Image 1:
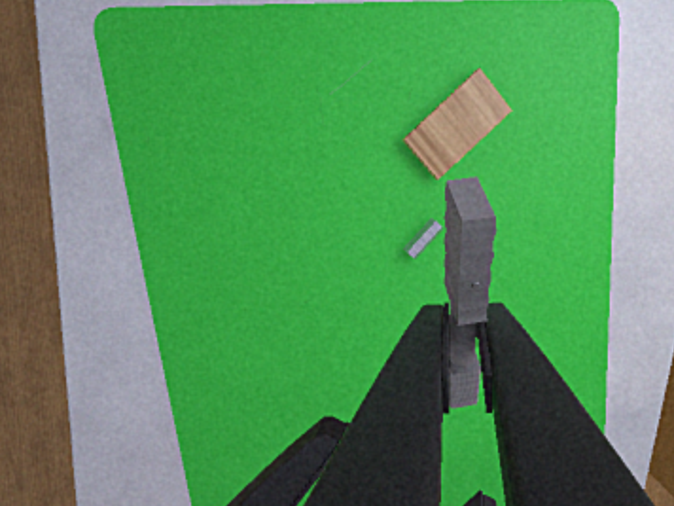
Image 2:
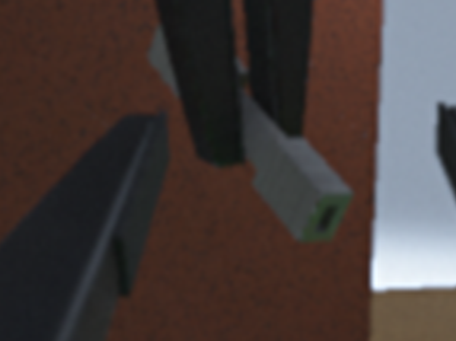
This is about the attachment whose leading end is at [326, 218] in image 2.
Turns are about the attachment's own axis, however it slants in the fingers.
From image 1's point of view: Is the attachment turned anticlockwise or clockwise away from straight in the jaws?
anticlockwise

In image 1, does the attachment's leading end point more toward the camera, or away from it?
away
